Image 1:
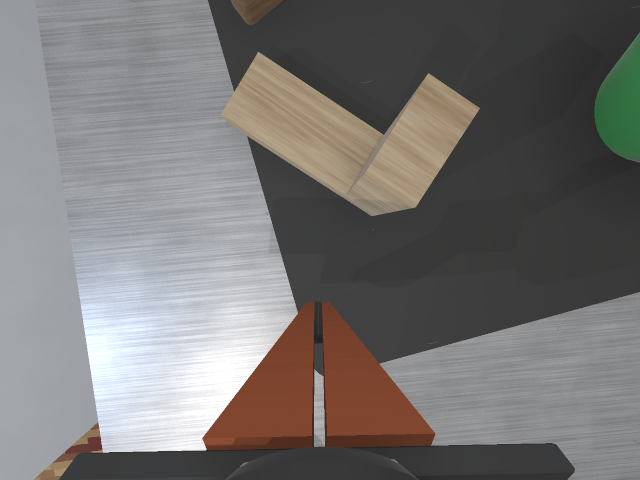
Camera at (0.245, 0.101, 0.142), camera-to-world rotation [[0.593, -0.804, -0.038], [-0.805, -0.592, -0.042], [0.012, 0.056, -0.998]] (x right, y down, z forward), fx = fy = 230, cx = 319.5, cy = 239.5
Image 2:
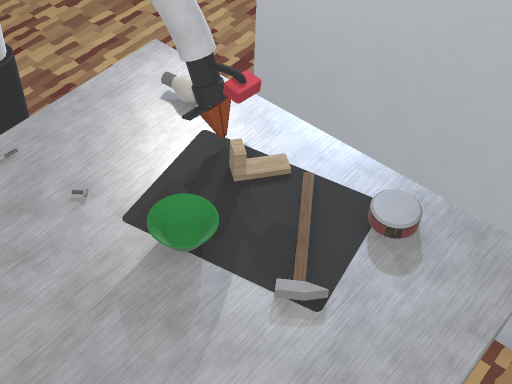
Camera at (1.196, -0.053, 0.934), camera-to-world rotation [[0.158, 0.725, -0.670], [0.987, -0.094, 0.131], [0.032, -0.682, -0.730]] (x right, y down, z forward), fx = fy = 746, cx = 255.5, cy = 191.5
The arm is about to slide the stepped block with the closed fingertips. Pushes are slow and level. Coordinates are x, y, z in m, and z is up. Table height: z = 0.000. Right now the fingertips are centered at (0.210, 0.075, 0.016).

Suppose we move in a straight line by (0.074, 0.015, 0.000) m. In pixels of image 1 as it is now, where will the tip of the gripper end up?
(376, 181)

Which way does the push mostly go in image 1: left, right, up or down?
up

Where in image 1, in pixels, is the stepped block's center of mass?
(349, 148)

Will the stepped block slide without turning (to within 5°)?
No.
